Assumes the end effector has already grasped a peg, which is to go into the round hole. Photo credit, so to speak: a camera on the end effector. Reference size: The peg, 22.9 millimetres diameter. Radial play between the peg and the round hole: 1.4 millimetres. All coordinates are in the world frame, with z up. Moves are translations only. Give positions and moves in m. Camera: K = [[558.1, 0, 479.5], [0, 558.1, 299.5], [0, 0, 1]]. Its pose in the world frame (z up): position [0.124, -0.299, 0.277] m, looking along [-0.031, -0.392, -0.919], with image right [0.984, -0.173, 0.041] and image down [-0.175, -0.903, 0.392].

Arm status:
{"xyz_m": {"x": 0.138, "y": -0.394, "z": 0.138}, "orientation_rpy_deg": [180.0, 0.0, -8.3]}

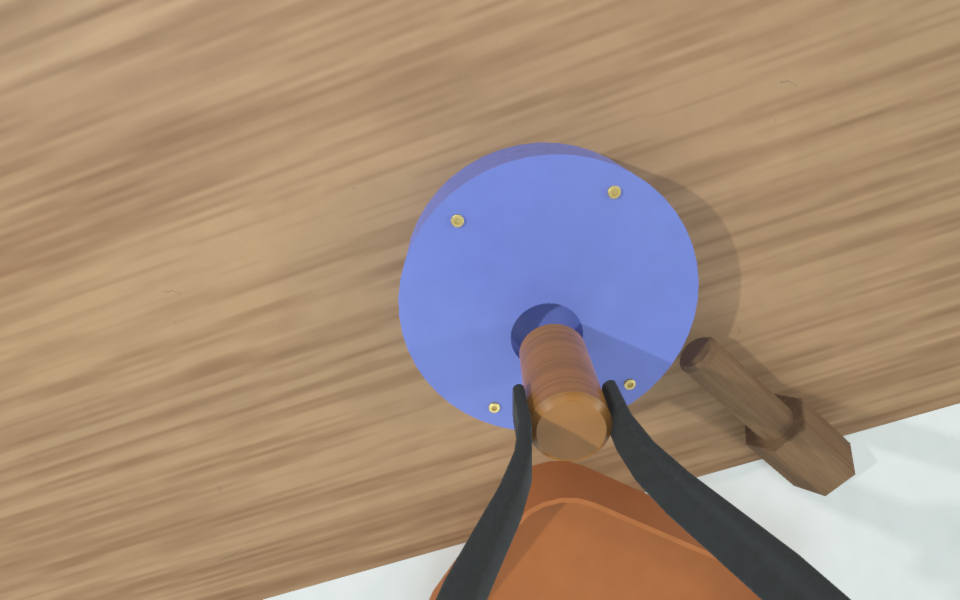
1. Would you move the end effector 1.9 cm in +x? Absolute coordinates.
{"x": 0.157, "y": -0.394, "z": 0.138}
